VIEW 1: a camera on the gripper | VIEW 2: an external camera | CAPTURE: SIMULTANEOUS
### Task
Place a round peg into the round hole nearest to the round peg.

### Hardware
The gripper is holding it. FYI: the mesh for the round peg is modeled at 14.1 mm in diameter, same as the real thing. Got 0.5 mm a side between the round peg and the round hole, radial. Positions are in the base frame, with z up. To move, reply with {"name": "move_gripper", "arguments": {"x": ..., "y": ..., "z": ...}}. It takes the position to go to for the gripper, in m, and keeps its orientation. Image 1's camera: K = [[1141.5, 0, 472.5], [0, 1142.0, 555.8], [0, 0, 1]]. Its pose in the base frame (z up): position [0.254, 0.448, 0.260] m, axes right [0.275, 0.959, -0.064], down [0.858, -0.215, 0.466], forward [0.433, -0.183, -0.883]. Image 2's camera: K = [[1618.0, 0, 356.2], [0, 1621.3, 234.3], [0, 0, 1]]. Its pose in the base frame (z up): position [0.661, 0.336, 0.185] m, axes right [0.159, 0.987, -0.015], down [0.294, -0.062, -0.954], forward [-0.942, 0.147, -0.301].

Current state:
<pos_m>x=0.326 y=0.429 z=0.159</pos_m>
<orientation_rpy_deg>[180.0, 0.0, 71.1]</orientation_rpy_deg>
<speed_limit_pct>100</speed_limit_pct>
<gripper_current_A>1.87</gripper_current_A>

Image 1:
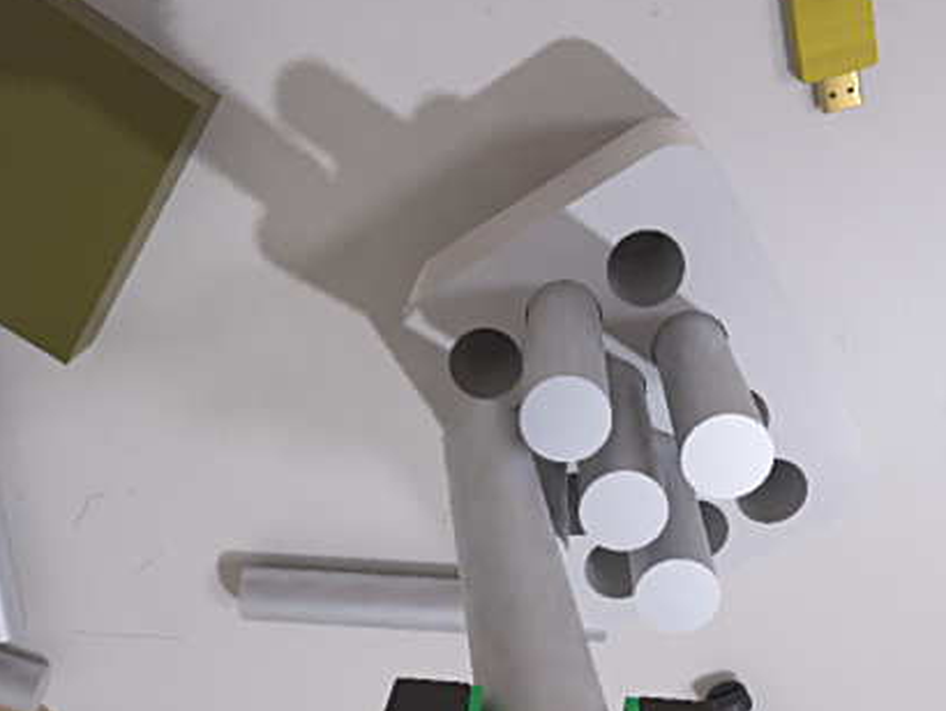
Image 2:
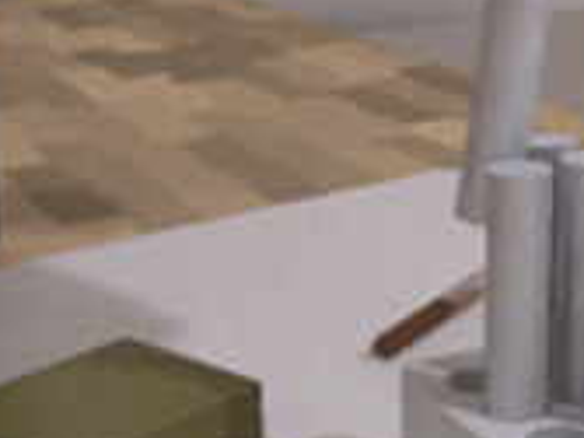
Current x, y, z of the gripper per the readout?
x=0.326 y=0.429 z=0.159
